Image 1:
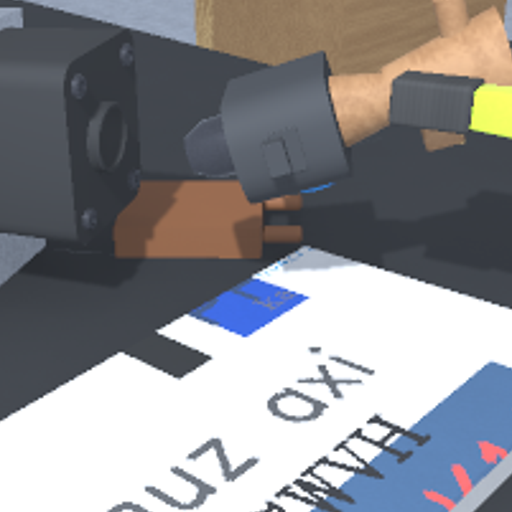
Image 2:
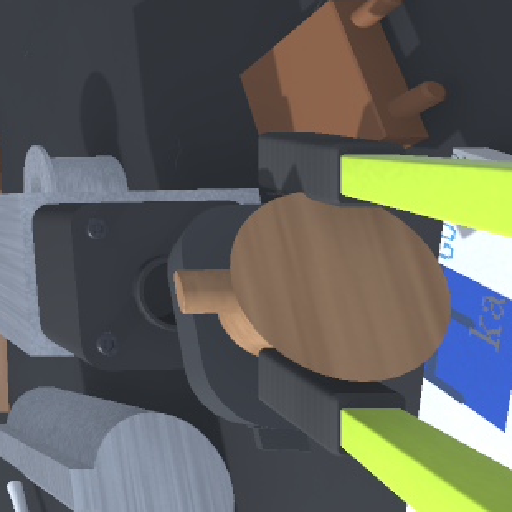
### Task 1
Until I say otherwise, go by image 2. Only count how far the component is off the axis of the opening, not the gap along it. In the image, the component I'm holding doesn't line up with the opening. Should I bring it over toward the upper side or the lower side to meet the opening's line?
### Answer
upper
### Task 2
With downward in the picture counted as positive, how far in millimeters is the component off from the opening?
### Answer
+3.4 mm
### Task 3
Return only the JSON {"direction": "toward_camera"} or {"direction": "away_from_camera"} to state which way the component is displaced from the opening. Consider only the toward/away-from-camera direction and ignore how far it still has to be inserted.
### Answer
{"direction": "away_from_camera"}
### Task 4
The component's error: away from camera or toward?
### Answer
Away from the camera.
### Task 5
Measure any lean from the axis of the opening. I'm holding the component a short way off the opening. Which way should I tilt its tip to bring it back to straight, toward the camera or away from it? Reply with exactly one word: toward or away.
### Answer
toward
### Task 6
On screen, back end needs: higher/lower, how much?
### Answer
Lower, 8°
